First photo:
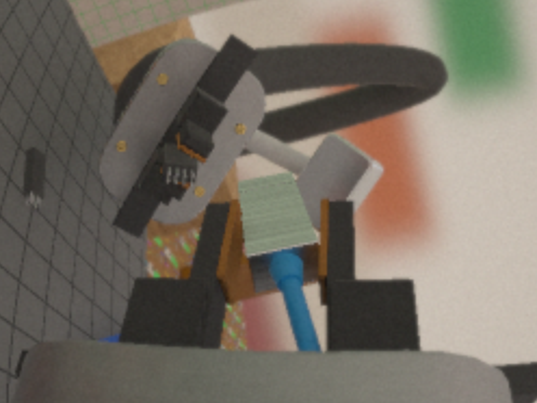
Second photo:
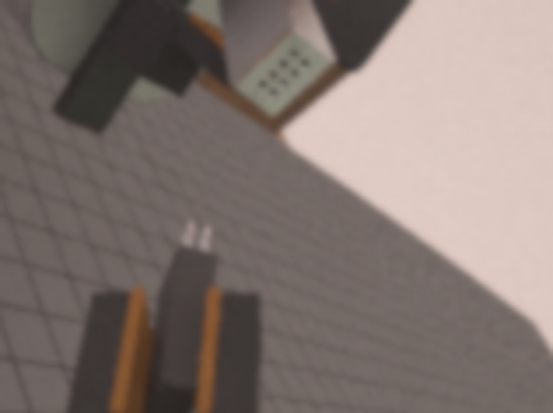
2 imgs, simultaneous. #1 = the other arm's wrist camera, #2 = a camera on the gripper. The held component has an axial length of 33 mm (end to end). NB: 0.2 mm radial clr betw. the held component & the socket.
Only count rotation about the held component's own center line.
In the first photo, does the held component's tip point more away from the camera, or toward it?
toward
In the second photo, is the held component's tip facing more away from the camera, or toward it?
away
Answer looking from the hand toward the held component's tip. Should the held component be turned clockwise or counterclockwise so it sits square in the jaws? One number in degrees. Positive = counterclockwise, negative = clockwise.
23
